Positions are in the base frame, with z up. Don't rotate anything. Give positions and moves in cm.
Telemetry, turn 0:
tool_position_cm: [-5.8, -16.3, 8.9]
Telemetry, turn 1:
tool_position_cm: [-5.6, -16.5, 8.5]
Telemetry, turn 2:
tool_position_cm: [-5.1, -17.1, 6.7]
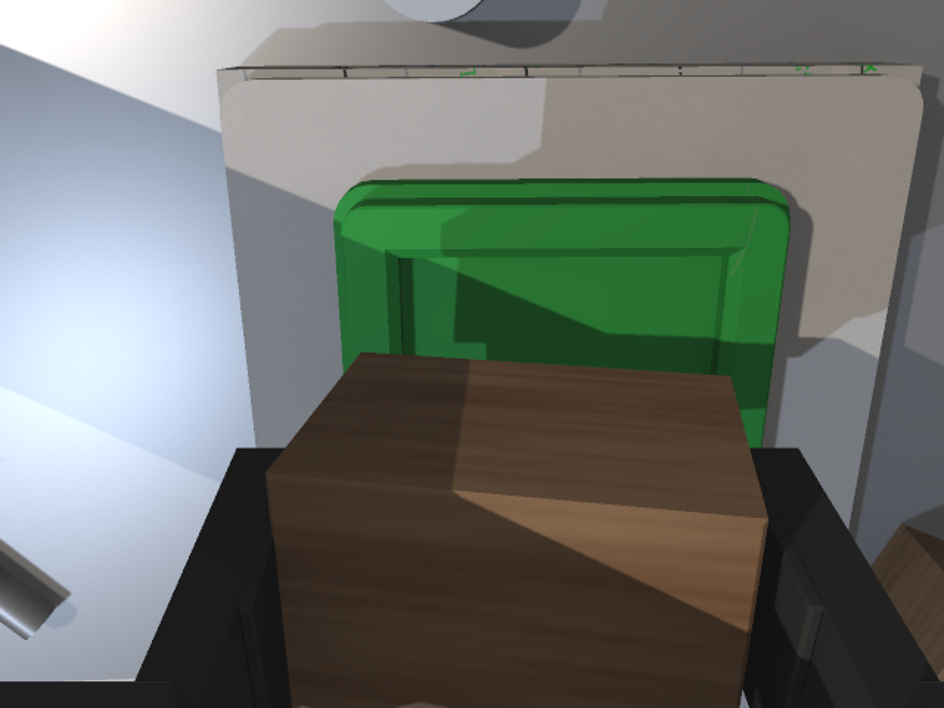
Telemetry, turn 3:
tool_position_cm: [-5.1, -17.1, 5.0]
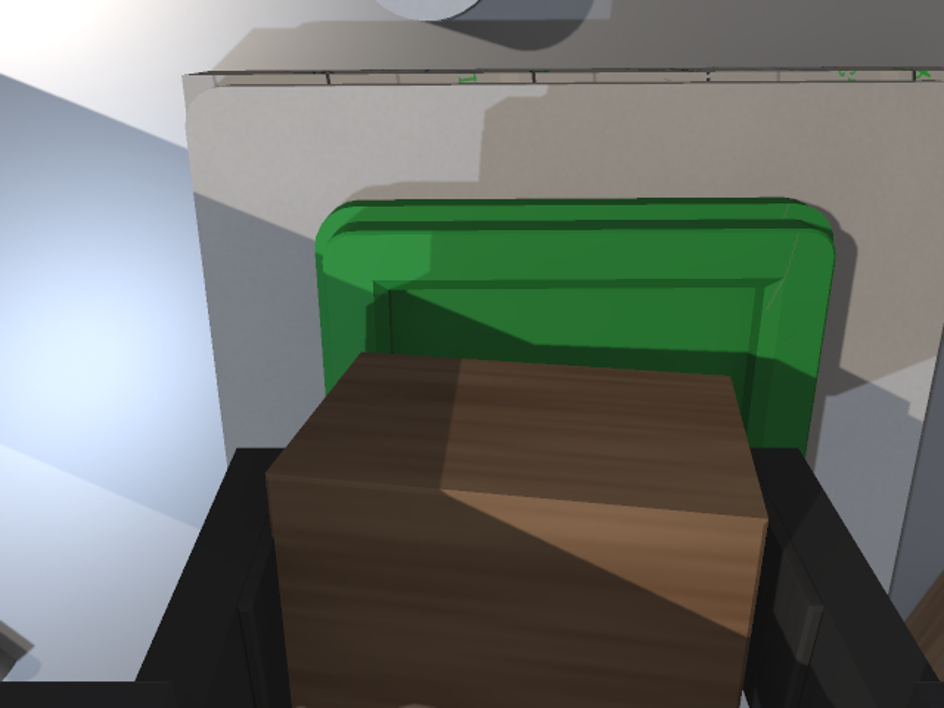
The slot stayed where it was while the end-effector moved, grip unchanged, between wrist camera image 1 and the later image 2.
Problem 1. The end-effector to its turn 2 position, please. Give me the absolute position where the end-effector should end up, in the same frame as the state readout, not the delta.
[-5.1, -17.1, 6.7]
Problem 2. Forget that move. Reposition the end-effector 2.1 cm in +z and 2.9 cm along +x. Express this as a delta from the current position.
[2.9, 0.0, 2.1]
